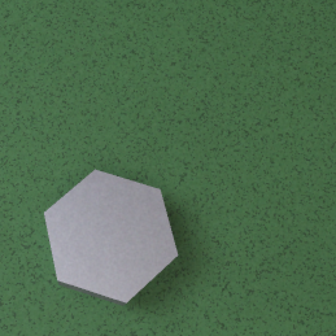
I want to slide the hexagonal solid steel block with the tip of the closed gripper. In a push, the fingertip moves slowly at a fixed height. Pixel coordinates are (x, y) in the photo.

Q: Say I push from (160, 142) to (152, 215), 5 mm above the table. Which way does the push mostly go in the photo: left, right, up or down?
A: down

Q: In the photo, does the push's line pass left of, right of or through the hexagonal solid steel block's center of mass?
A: Right of it

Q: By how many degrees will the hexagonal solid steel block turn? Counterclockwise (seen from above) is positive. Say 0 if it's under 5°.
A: -12
